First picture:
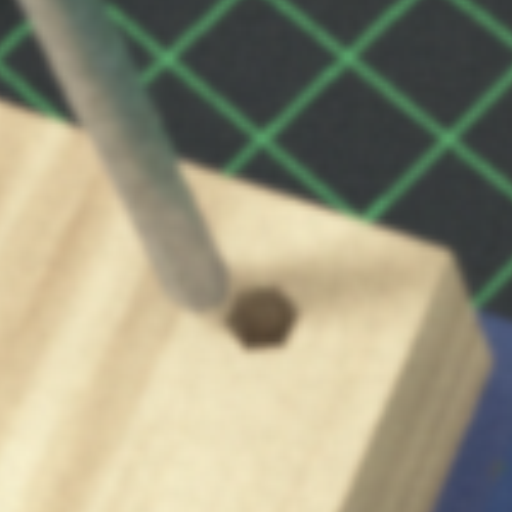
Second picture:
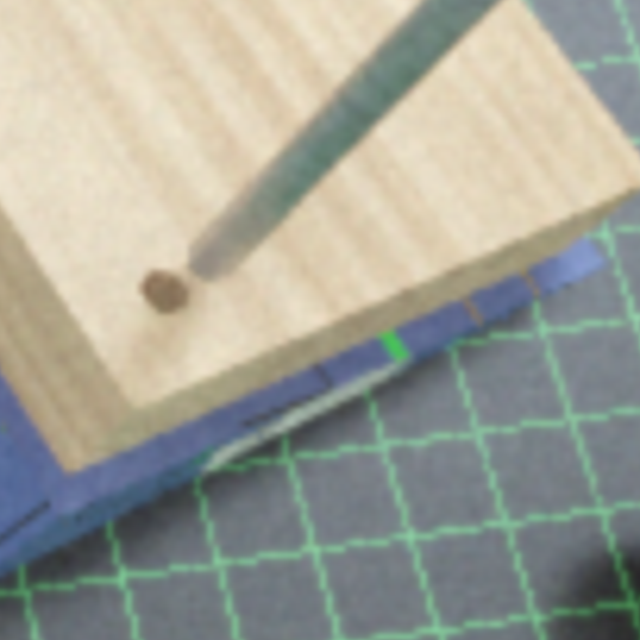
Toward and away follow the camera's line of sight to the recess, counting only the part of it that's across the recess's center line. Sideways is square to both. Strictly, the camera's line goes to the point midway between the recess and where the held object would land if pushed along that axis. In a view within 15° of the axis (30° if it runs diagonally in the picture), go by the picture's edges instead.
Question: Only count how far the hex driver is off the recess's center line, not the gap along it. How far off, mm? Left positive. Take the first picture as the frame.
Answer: 2 mm

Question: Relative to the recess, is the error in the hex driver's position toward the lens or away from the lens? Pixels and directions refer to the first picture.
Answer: Away from the lens

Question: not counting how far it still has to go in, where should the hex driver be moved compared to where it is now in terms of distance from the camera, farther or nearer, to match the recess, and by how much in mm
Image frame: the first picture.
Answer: nearer, 2 mm

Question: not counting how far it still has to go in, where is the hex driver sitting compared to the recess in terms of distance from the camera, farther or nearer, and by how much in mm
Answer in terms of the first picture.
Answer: farther, 2 mm

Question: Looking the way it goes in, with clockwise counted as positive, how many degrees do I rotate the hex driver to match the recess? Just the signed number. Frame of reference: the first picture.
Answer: +18

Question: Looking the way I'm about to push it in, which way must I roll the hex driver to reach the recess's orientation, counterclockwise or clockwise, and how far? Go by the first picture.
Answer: Clockwise, 18°.

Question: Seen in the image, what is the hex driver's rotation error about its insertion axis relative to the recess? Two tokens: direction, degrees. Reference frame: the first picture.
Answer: anticlockwise 18
